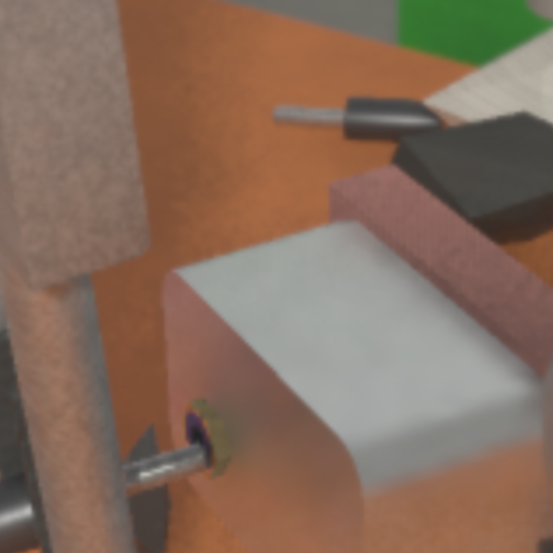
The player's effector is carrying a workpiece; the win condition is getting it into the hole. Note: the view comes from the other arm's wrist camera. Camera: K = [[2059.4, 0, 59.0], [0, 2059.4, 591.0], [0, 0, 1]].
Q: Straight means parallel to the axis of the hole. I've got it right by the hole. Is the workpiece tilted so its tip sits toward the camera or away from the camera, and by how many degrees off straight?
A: Tip toward the camera, 16°
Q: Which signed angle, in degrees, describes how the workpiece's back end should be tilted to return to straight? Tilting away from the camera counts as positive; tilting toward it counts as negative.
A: -16°
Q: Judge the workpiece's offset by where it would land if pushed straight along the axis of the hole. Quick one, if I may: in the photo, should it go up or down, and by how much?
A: Up, 2 mm
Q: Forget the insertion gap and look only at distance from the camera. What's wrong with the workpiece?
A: Too close to the camera.
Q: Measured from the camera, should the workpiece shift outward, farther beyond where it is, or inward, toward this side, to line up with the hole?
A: Outward
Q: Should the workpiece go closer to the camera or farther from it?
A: Farther
